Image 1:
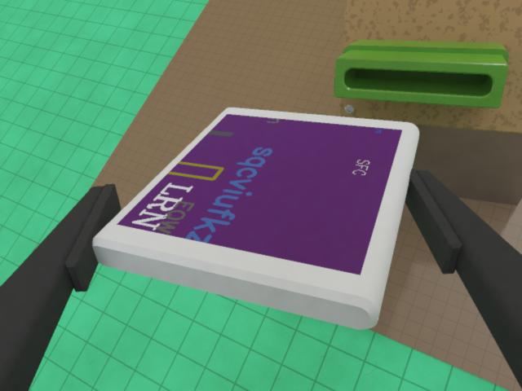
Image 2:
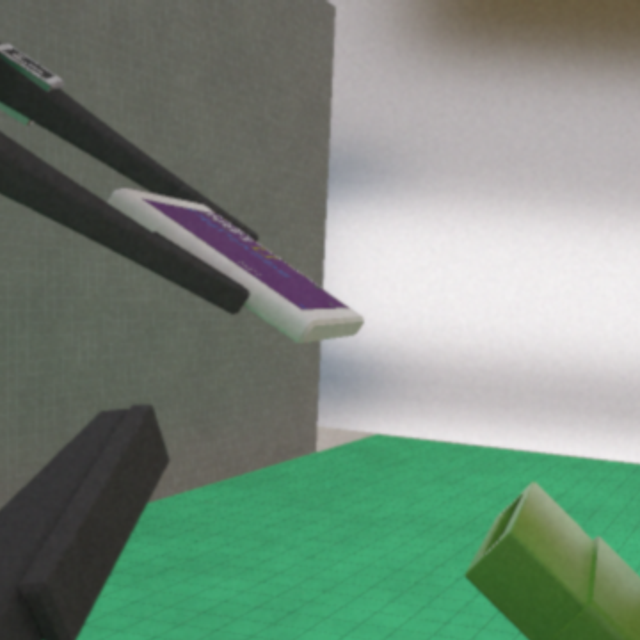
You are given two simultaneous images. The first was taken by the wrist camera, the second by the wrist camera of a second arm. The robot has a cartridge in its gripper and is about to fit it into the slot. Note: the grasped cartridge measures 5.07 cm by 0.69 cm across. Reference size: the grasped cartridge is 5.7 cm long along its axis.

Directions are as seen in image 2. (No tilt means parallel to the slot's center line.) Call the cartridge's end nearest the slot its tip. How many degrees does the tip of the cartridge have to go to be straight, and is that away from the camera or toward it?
3°, away from the camera
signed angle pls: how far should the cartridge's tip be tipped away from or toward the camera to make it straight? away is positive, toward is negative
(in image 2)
+3°
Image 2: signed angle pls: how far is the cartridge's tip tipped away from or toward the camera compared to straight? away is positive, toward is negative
-3°
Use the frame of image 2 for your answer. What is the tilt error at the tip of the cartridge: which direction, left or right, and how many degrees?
Right, 10°
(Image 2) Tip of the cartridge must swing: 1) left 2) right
1
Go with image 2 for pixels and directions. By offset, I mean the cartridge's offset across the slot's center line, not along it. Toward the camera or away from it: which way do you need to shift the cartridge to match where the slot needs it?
Toward
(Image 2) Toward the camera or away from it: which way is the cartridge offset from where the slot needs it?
Away
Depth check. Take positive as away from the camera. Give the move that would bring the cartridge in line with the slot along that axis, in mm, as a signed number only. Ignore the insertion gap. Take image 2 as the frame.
-18
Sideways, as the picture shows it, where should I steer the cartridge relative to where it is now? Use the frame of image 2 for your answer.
Further left
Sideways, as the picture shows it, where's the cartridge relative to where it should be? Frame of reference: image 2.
Too far right
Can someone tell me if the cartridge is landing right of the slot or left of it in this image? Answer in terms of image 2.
It's landing right of it.
